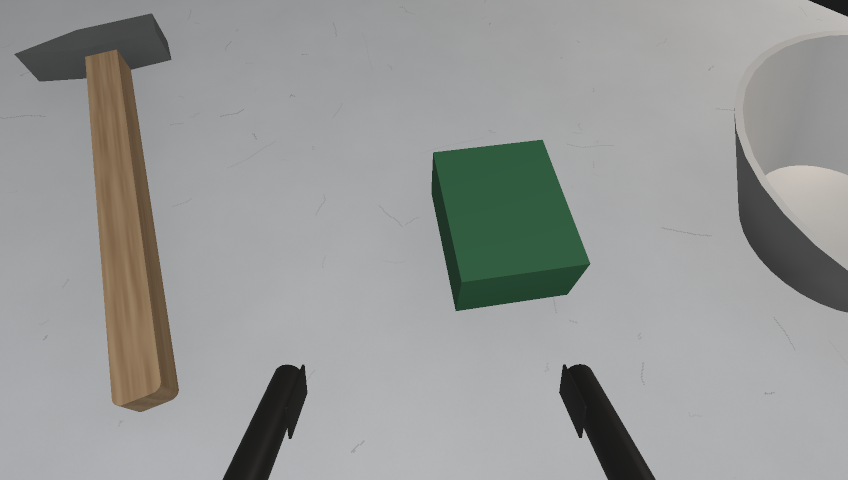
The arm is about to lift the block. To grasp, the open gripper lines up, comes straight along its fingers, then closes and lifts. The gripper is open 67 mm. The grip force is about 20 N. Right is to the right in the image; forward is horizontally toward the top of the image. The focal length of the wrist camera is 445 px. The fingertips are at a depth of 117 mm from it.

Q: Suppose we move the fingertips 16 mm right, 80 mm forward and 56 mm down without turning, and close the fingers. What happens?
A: A finger hits the block on the way in.

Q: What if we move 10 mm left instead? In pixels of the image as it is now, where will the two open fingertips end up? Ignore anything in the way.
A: (267, 378) and (522, 378)

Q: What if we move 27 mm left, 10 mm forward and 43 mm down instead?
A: (259, 378) and (447, 377)

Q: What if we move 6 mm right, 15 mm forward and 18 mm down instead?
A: (343, 342) and (556, 342)

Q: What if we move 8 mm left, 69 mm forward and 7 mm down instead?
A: (313, 183) and (502, 183)
